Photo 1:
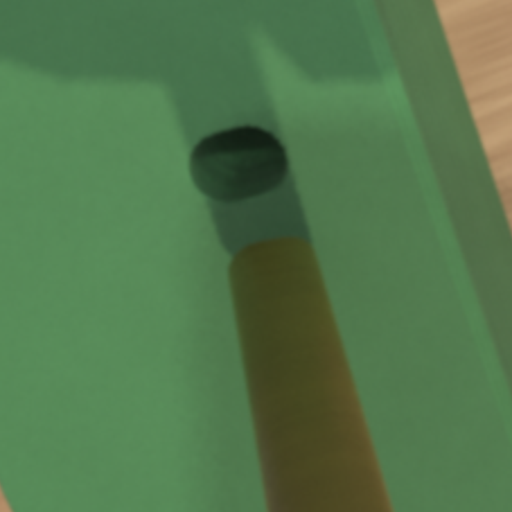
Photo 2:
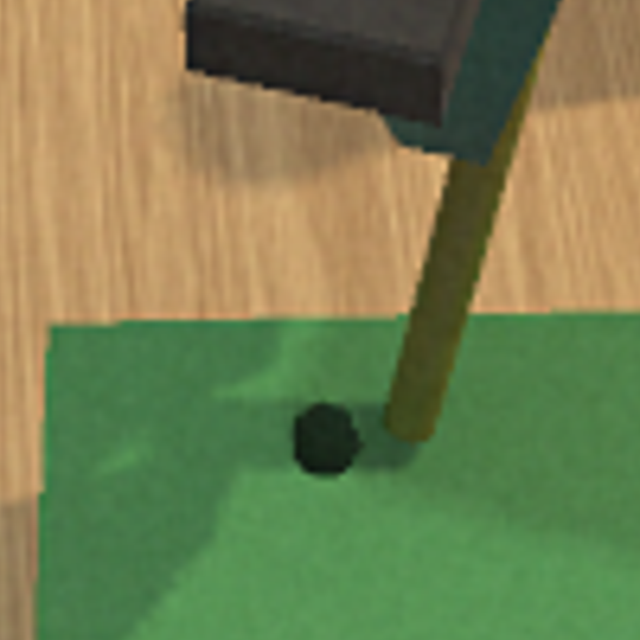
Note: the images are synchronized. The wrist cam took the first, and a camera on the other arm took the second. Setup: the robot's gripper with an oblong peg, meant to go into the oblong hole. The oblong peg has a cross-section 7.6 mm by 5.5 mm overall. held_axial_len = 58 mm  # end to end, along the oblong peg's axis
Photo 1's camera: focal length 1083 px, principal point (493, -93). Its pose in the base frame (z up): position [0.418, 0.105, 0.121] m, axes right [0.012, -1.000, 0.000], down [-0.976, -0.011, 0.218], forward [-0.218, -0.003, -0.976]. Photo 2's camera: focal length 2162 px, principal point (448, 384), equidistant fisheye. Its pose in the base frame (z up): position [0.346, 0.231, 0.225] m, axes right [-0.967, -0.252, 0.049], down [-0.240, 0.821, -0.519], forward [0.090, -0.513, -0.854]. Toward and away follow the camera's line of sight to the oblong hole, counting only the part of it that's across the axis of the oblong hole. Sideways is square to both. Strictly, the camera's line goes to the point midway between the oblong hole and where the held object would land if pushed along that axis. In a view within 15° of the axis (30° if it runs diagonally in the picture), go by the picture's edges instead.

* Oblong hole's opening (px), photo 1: (237, 165)
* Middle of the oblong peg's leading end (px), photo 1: (272, 267)
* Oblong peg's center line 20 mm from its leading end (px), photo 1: (313, 439)
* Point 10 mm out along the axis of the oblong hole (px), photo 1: (207, 224)
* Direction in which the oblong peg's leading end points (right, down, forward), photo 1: [-0.32, -0.29, 0.90]
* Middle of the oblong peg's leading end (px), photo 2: (410, 417)
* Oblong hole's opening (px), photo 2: (325, 439)
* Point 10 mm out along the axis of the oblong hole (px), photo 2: (325, 388)
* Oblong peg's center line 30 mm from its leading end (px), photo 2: (476, 180)
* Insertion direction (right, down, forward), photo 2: [-0.05, 0.52, 0.85]
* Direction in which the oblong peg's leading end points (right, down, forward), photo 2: [-0.21, 0.73, 0.65]
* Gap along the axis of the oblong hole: 2.8 mm
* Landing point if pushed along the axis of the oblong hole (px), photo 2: (409, 431)
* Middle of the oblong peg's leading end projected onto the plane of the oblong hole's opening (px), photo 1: (279, 249)
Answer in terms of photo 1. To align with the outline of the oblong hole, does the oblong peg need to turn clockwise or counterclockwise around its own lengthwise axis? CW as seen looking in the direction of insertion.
Counterclockwise
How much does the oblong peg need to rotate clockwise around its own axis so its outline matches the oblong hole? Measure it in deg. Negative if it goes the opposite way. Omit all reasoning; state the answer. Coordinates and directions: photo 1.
-17
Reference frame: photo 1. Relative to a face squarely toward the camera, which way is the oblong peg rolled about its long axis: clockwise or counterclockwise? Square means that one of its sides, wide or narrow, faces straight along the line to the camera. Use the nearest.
Clockwise
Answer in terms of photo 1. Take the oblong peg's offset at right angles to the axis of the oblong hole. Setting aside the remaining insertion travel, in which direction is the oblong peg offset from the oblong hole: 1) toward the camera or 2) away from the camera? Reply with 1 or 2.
2
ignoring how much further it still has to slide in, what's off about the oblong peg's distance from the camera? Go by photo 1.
it's too far
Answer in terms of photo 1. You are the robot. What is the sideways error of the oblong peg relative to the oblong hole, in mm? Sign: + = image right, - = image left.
+6.2 mm
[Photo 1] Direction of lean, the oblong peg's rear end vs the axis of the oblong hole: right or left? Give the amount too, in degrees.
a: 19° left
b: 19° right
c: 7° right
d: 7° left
b
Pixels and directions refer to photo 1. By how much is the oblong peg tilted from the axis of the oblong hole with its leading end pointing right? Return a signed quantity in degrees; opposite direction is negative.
-19
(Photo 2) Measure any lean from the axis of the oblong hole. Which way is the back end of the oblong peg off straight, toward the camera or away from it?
Away from the camera, by 17°.
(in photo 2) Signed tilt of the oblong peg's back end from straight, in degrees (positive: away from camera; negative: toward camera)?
+17°
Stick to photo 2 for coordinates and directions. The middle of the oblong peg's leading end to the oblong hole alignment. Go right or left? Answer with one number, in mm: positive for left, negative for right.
8.5
